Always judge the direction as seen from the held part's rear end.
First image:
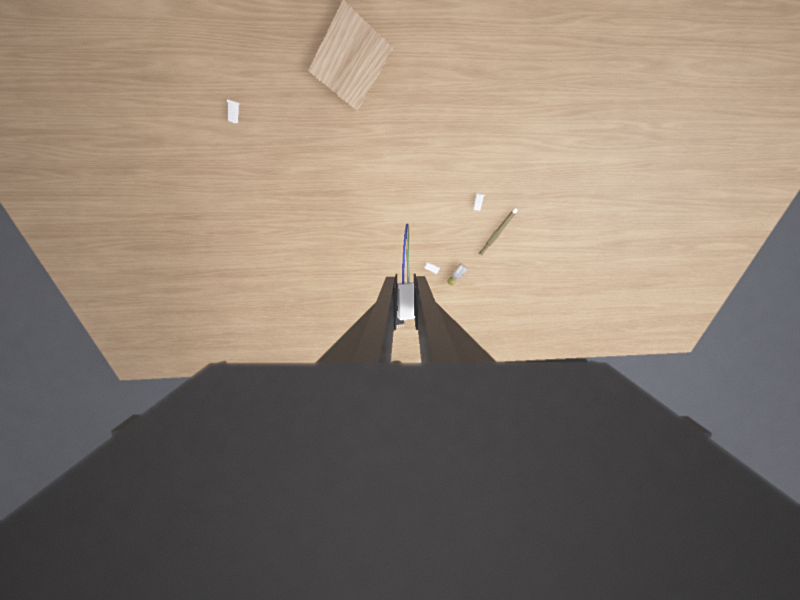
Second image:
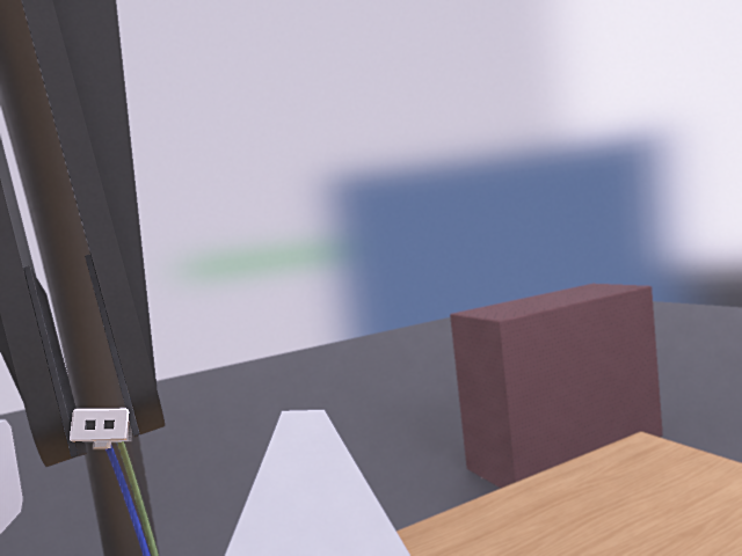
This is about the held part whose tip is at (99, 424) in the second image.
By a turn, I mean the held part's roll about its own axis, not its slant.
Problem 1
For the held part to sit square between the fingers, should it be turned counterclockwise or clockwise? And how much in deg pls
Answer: Clockwise, 19°
